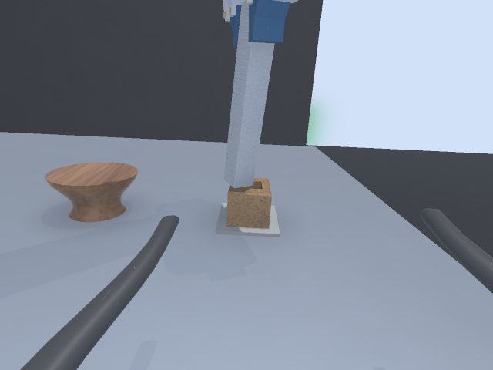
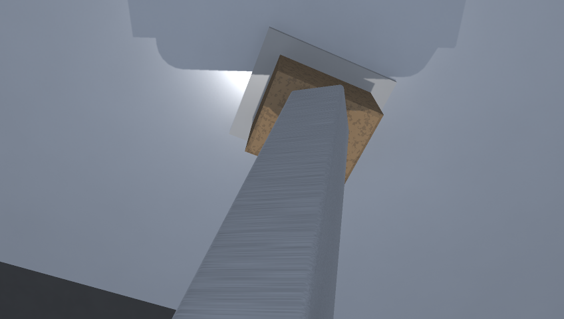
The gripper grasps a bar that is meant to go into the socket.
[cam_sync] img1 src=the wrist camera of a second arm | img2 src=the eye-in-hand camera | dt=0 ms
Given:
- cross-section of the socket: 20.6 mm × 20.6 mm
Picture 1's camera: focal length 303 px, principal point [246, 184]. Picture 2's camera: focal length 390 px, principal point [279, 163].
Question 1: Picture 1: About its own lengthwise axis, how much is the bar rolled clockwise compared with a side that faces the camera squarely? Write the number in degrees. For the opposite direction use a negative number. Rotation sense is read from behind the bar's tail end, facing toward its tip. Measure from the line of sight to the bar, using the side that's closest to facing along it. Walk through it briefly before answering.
Across its tip, its midline runs from [228, 183] to [247, 180]
Square to the camera, that would run from [227, 180] to [249, 183]
So it's rolled about 33° counterclockwise
So: -33
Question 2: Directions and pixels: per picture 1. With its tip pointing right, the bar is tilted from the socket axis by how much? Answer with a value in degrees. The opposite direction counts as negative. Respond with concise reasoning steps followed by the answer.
Tip at [238, 181]
50 mm back along its center line: [245, 126]
If it were straight, that would be at [241, 124]
The difference has a component of 4.5 px right
At about 1.22 px/mm, that's 4.5 / 1.22 = 3.7 mm
Its tail end leans asin(3.7 / 50) = 4° that way, so its tip points left
So: -4
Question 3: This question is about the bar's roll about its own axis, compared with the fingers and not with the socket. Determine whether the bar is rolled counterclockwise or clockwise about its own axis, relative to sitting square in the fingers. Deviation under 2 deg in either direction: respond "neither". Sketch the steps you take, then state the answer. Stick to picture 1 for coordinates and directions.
Across its tip, its midline runs from [228, 183] to [247, 180]
Square in the fingers, that would run from [227, 182] to [249, 181]
So it's rolled about 12° counterclockwise
So: counterclockwise
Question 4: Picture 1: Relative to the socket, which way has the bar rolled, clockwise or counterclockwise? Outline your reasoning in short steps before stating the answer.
Across its tip, its midline runs from [228, 183] to [247, 180]
Matched to the socket, that would run from [227, 180] to [249, 183]
So it's rolled about 33° counterclockwise
So: counterclockwise
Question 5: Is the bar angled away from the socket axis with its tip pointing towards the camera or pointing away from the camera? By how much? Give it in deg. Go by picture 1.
away, 8 deg
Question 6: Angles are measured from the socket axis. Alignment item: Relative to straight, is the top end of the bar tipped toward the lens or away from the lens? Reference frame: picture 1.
The top end is tipped 8° toward the lens.
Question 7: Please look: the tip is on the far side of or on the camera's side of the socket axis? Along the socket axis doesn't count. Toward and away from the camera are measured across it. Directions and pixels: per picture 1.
camera's side
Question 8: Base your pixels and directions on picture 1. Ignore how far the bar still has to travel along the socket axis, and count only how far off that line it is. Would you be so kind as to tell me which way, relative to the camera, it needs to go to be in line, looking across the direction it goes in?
Away from the camera
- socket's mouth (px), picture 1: [250, 184]
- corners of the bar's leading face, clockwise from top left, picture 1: [223, 178], [242, 175], [253, 185], [234, 188]
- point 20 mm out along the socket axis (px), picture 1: [251, 162]
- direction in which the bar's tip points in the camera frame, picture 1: [-0.13, 0.89, 0.44]
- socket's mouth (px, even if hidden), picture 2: [311, 135]
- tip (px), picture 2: [320, 113]
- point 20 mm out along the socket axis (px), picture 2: [313, 158]
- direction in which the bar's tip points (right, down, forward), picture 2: [0.19, -0.46, 0.87]
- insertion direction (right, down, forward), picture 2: [0.04, -0.45, 0.89]
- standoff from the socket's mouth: 2.5 mm
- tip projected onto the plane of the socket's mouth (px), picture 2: [319, 110]
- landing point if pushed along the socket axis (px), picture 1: [238, 184]
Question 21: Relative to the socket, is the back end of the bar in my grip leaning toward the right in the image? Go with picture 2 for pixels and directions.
No
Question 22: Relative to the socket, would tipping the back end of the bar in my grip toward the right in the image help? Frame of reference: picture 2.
Yes
